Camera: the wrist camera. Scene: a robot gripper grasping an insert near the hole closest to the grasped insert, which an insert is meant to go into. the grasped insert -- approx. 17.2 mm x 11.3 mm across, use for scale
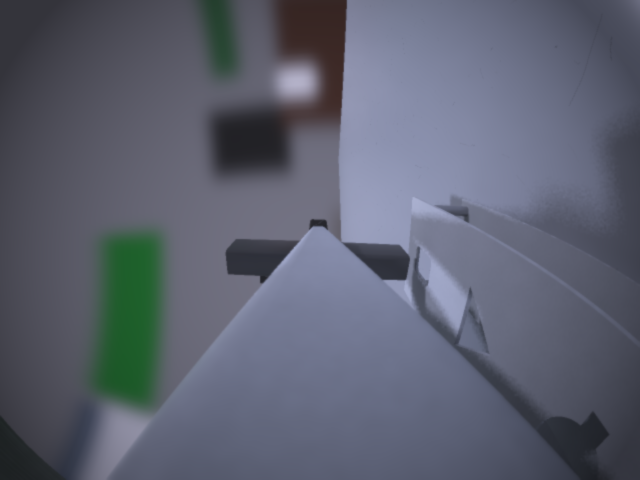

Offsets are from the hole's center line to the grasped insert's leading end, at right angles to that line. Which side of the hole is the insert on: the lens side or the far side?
the far side
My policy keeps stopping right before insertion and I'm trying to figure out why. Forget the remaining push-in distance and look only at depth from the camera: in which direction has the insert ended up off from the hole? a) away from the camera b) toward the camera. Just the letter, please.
a
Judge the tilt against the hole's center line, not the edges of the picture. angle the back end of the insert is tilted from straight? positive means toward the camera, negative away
+3°
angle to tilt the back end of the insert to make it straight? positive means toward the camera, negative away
-3°
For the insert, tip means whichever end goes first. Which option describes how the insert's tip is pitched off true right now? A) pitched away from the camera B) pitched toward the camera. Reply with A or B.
A
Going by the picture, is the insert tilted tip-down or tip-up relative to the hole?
tip-down
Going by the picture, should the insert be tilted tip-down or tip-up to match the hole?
tip-up
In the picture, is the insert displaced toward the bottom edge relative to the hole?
No
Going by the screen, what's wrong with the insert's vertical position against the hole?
It's high
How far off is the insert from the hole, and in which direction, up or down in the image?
1.8 mm up
